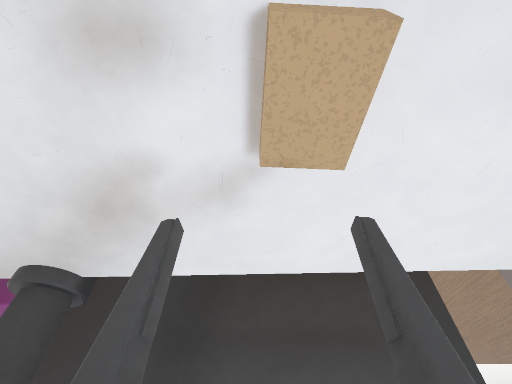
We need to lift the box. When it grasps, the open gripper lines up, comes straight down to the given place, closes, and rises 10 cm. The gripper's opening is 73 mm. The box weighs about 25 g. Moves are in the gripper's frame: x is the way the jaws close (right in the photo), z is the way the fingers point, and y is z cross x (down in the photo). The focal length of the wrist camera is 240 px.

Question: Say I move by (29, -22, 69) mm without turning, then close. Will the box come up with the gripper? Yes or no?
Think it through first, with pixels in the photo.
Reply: Open fingertips: (250, 103) and (381, 99)
Their height above the table: 10 mm
Way in: clear.
The fingers overlap it by 13 mm from their tips.
Width at the pads: 54 mm
Once gripped, the pads press on it about 5° from head-on.
Weight: about 25 g
Center of mass: (312, 99), 2 mm horizontally from the middle of where it's gripped
The pads can hold that.
Answer: Yes
